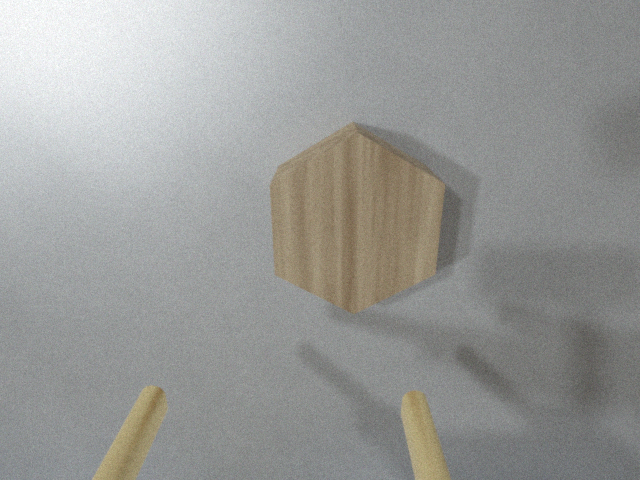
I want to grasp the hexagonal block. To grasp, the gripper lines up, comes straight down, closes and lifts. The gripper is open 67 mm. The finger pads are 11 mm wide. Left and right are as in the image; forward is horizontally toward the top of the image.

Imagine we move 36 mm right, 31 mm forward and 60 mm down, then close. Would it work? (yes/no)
no

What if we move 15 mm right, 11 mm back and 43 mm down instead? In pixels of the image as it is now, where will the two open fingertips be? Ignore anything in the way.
(248, 339) and (419, 342)

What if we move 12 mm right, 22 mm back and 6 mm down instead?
(221, 439) and (430, 443)

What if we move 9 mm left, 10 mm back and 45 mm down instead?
(189, 335) and (358, 338)

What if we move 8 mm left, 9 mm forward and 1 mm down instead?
(135, 373) and (373, 377)
